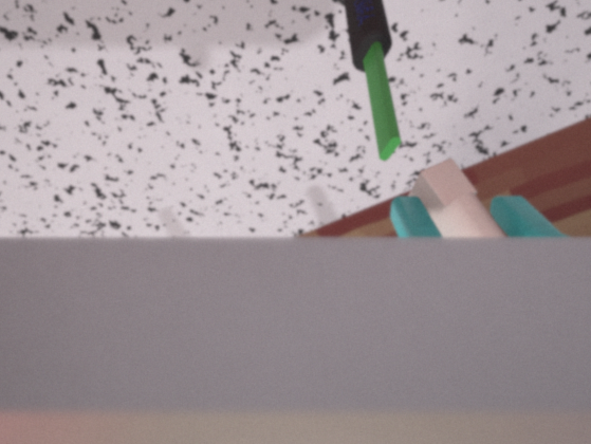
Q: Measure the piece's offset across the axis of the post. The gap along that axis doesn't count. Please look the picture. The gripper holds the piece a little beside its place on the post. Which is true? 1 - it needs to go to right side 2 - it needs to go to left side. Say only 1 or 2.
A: 2
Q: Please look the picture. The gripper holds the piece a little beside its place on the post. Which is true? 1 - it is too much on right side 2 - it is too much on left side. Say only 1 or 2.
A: 1
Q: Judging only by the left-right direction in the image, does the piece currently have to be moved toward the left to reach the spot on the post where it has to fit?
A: Yes
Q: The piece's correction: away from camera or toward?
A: Toward the camera.
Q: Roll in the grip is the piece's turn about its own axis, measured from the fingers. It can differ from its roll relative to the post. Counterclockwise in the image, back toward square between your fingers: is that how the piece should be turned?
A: Yes
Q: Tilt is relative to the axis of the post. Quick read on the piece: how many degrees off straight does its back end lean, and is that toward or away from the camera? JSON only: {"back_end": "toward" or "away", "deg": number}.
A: {"back_end": "away", "deg": 23.1}
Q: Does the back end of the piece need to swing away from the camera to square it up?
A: No
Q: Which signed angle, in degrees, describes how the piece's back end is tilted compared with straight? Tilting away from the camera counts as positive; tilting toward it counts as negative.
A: +23.1°
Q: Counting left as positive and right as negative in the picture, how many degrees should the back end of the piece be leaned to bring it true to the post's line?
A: 21.0°
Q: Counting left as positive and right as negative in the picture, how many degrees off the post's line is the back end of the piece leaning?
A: -21.0°
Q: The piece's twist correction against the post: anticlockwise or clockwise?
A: The twist correction is clockwise.
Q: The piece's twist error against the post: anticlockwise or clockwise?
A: The twist error is anticlockwise.
